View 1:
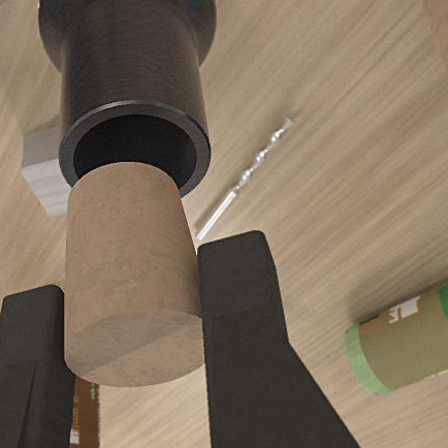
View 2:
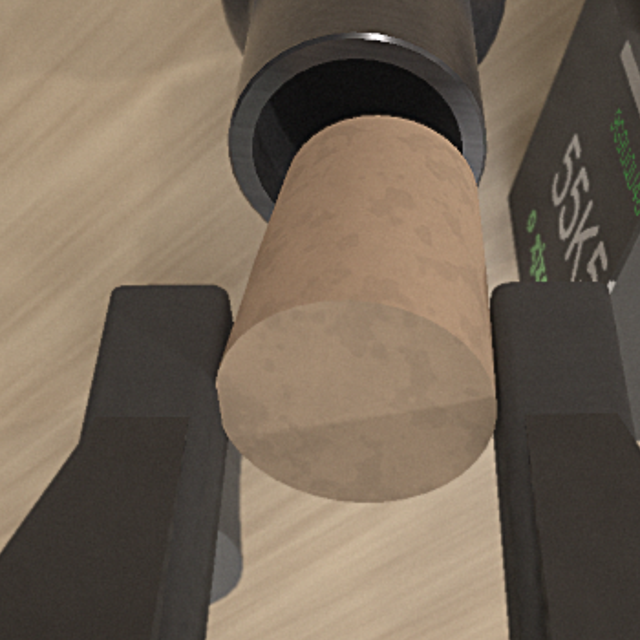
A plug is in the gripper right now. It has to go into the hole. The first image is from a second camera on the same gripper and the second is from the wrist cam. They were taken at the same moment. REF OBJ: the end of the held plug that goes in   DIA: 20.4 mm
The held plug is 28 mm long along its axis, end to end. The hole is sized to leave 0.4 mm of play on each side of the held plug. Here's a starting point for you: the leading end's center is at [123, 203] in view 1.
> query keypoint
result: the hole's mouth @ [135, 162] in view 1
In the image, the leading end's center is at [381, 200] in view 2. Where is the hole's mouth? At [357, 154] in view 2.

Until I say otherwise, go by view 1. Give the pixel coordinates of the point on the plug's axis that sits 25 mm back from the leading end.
[139, 332]
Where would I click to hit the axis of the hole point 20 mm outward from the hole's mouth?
[140, 255]
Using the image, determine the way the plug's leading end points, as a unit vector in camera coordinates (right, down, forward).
[-0.11, -0.81, 0.57]
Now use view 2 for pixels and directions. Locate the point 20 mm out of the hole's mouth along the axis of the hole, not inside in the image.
[353, 276]
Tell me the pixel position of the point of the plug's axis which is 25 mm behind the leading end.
[358, 380]
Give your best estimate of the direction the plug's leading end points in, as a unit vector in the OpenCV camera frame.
[0.07, -0.65, 0.76]
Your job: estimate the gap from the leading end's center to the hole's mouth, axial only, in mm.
8 mm
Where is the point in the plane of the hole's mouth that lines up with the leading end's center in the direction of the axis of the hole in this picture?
[381, 153]
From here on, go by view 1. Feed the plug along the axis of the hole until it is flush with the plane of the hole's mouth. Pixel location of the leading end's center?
[122, 166]
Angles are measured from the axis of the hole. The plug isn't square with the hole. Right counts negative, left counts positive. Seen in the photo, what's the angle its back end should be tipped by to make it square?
4°
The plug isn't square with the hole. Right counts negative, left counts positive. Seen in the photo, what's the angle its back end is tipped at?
-4°
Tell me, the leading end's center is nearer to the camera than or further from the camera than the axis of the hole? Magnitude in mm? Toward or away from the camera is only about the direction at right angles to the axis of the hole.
further, 1 mm
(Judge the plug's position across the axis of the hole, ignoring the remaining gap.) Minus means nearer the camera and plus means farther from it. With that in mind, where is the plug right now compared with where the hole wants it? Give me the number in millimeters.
+1 mm
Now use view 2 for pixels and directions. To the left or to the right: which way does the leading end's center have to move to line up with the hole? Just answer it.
left
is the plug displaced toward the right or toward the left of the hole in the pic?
toward the right
